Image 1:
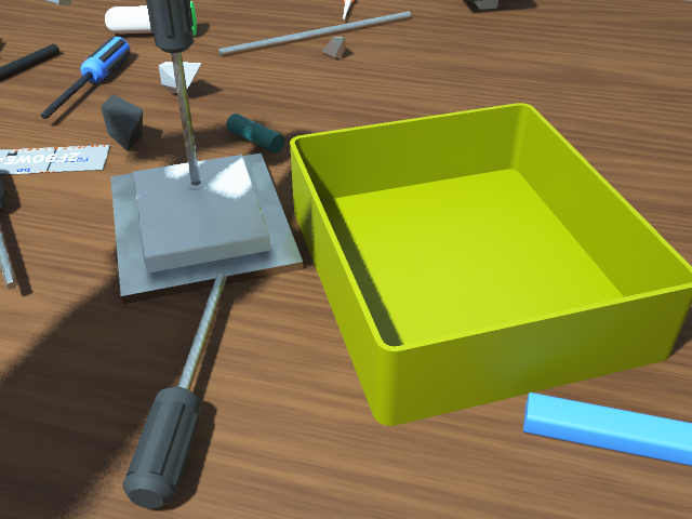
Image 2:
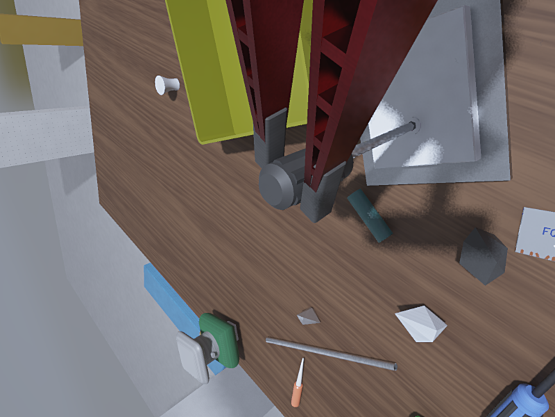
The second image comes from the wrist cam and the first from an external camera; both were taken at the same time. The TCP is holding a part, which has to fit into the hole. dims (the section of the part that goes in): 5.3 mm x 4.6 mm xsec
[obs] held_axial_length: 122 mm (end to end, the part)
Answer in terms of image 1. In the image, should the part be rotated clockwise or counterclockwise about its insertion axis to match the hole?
counterclockwise
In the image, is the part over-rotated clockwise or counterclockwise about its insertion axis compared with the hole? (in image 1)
clockwise
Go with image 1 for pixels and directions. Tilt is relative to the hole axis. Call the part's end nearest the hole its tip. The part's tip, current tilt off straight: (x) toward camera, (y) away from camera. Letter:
x
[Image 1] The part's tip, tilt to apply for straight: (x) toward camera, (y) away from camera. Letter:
y
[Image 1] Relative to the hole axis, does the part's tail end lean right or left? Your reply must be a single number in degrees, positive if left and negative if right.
-1
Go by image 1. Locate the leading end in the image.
(195, 179)
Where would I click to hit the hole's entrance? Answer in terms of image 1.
(196, 182)
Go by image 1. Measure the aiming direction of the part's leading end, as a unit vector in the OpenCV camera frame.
[0.01, 0.81, 0.59]
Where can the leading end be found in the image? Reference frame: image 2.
(410, 126)
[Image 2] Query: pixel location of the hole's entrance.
(411, 126)
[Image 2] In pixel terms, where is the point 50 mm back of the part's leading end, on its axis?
(367, 145)
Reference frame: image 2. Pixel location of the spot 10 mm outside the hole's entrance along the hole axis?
(404, 128)
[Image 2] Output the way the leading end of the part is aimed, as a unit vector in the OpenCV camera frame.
[0.69, -0.35, 0.64]
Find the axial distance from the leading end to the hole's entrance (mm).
2 mm
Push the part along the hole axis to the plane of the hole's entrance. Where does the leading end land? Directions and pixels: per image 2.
(411, 126)
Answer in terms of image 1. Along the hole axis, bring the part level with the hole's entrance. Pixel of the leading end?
(195, 182)
